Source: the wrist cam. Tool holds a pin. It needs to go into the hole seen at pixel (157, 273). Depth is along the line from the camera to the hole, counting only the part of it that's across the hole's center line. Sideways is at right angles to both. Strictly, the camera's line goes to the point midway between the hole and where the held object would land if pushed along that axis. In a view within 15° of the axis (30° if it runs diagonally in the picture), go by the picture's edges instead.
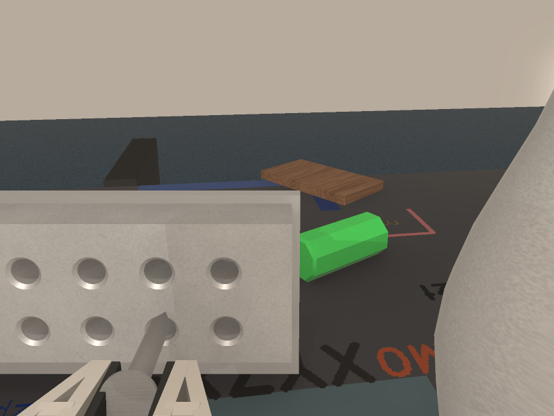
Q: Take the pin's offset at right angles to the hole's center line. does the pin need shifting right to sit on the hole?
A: no
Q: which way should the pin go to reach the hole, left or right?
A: left
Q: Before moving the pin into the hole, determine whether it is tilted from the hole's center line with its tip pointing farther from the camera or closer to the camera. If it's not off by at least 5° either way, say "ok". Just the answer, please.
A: farther
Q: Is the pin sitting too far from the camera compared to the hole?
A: Yes
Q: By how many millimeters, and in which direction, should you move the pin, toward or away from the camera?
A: 10 mm toward the camera
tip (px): [165, 313]
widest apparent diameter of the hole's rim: 29 px
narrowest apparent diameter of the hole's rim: 25 px
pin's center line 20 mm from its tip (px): [151, 346]
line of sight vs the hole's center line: 32°
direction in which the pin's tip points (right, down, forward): [-0.08, -0.10, 0.99]
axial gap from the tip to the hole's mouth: 1 mm
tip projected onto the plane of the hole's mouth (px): [166, 310]
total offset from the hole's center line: 12 mm
